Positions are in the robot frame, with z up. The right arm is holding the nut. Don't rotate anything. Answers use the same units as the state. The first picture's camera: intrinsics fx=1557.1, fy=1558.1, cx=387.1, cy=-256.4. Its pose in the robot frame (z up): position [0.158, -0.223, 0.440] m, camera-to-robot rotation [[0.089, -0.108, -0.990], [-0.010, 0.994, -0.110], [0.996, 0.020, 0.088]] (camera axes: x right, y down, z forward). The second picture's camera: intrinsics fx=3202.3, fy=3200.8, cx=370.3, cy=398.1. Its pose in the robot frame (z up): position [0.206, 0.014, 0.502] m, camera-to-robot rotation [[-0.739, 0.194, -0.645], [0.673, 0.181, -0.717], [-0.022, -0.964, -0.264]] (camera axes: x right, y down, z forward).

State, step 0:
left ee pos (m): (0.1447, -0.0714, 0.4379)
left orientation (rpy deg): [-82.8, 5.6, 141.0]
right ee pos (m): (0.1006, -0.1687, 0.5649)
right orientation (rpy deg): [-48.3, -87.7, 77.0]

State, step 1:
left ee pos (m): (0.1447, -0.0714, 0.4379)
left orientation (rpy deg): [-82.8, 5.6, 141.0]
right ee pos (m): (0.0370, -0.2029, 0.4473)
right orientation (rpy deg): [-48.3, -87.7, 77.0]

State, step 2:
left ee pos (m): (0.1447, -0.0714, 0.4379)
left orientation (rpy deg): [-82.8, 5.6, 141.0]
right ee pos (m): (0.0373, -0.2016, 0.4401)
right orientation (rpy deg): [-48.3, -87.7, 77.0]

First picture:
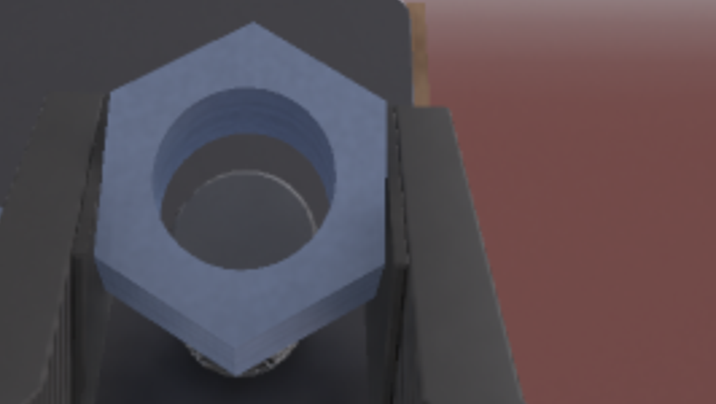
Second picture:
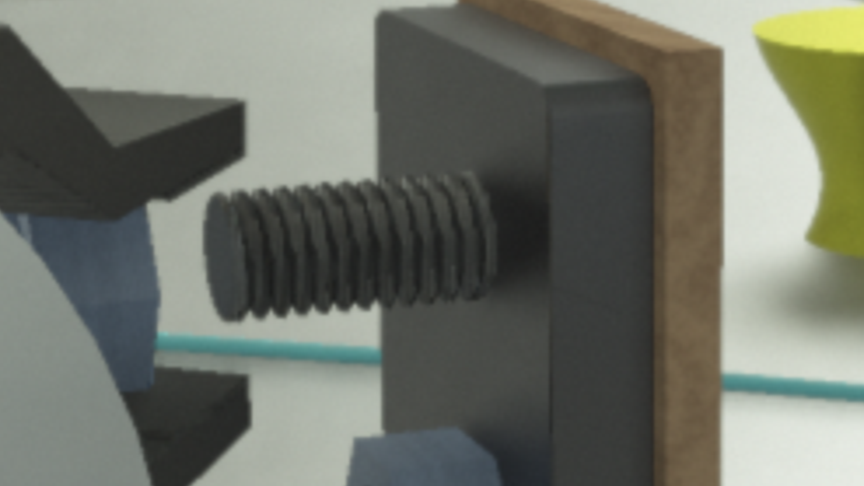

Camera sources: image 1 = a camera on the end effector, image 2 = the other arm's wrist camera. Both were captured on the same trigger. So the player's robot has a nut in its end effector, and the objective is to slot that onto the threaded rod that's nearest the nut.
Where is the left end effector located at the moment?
(0.1447, -0.0714, 0.4379)
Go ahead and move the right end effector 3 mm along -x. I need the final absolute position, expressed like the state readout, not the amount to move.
(0.0343, -0.2016, 0.4401)
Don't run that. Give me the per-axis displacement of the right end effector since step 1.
(0.0003, 0.0013, -0.0072)
